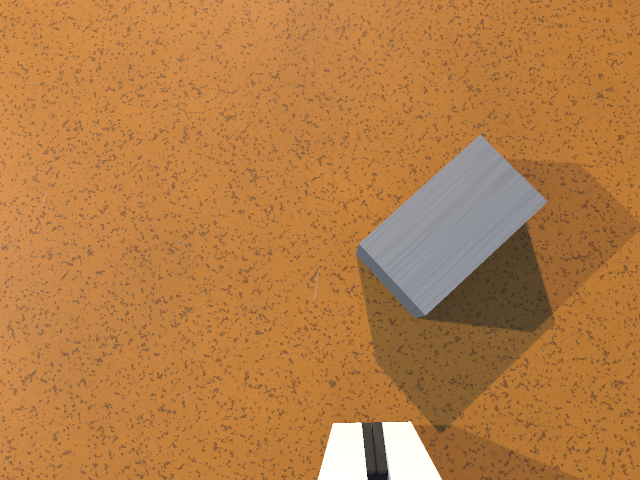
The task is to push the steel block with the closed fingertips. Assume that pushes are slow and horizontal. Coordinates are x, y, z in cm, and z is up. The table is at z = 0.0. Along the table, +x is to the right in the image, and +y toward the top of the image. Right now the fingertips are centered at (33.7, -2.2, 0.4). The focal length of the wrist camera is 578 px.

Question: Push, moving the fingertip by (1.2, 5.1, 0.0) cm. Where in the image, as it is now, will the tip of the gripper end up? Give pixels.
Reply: (415, 227)

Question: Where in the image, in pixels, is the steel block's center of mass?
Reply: (446, 229)

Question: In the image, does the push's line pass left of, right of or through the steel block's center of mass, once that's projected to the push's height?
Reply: Left of it

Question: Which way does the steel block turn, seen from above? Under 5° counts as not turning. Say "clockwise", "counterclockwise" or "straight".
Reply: clockwise
